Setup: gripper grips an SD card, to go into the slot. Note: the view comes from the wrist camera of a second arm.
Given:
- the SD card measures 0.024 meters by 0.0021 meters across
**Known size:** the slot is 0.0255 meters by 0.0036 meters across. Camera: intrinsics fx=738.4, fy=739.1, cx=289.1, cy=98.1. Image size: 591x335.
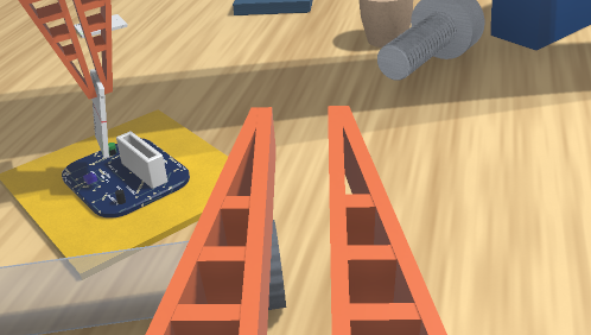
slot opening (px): (138, 145)
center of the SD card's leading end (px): (101, 146)
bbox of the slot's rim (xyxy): [121, 133, 156, 158]
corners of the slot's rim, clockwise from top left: (121, 136), (128, 133), (156, 154), (148, 158)
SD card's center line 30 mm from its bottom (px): (97, 82)
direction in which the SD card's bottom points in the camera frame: [-0.03, 0.93, 0.38]
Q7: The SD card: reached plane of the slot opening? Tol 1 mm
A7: yes
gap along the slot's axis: 0.8 mm
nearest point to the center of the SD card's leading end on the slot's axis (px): (138, 144)
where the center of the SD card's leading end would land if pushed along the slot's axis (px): (102, 147)
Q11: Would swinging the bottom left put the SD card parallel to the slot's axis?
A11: no
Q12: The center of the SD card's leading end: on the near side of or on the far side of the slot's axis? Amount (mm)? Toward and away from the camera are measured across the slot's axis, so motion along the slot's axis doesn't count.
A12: far side, 5.3 mm
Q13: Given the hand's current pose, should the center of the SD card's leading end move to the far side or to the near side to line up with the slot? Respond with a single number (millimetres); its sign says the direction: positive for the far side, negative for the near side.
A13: -5.3
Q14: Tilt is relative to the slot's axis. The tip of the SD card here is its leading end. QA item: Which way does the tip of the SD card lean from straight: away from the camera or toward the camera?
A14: The tip leans 3.3° toward the camera.
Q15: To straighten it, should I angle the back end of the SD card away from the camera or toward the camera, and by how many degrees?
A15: Toward the camera, 3.3 degrees
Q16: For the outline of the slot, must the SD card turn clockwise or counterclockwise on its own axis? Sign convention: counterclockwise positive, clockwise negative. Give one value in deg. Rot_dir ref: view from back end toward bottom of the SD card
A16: 15.4
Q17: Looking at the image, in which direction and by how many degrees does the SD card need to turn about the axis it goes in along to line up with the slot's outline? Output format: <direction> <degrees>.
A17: counterclockwise 15.4
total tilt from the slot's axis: 8.5 degrees
